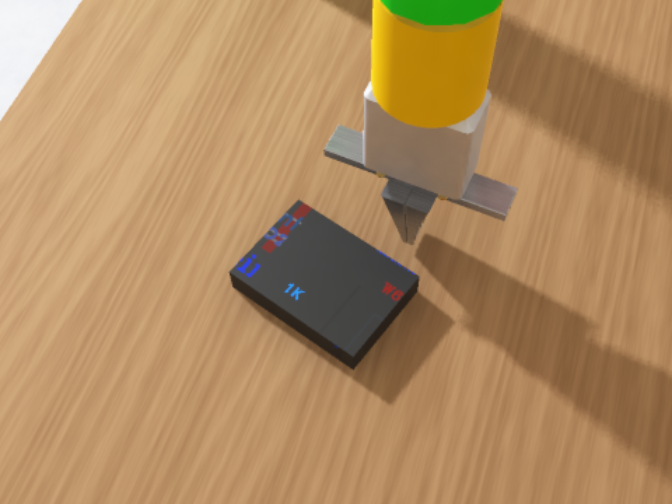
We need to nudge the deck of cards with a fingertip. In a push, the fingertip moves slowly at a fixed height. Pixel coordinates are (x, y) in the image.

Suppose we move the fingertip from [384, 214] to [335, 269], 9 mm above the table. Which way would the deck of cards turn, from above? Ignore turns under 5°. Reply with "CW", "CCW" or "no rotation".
no rotation
